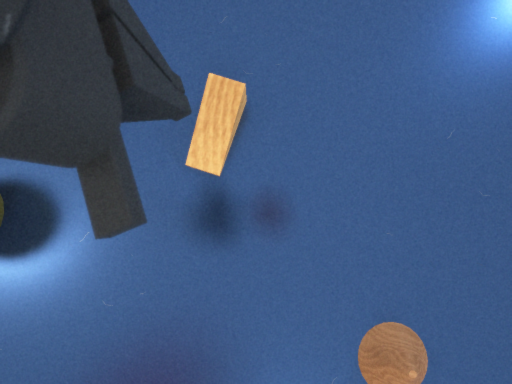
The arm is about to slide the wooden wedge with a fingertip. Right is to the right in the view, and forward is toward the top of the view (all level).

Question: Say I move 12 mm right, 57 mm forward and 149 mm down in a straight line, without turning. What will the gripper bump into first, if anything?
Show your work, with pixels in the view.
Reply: Path of the gripper's tip: [177, 98] to [233, 114]
Height above the table: 144 mm to -5 mm
After 128 mm, a finger hits the wooden wedge at [220, 104].
Answer: The wooden wedge
